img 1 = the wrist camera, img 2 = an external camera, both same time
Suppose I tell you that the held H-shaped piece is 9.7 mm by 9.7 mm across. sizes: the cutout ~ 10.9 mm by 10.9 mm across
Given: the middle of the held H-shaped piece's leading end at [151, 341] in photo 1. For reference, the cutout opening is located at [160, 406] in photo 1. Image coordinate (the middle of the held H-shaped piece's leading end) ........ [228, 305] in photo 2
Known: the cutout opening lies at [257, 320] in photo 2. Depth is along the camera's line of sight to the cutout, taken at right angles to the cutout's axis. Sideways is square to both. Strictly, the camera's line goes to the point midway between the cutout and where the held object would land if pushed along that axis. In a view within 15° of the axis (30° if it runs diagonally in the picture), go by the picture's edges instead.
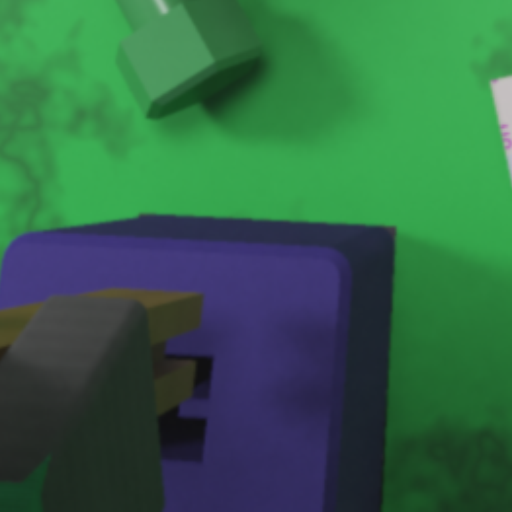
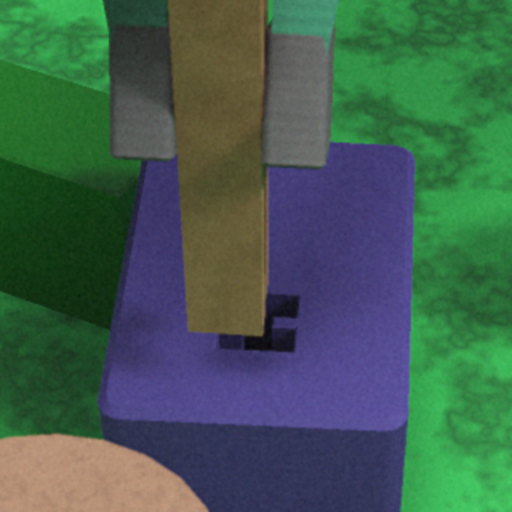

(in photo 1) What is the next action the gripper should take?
Swing the held H-shaped piece's rear end 3° toward the bottom of the picture, pivoting on its tip. Move the held H-shaped piece 6 mm toward the bottom of the picture and 7 mm away from the viewer. Then guide it straight in.
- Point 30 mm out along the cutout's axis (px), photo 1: [27, 497]
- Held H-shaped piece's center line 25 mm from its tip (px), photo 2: [224, 173]
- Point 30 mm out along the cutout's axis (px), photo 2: [252, 165]
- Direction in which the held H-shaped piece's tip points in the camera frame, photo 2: [-0.08, 0.62, 0.78]
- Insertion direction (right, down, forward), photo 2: [-0.06, 0.65, 0.75]
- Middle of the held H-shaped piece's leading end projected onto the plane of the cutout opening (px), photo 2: [231, 369]
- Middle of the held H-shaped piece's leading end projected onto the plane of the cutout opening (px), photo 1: [194, 320]
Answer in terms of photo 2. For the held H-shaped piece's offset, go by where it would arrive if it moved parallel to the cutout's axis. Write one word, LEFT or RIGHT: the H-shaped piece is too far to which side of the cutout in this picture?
LEFT
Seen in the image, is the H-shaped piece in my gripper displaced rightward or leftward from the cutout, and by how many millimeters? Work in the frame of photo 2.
Leftward, 4 mm
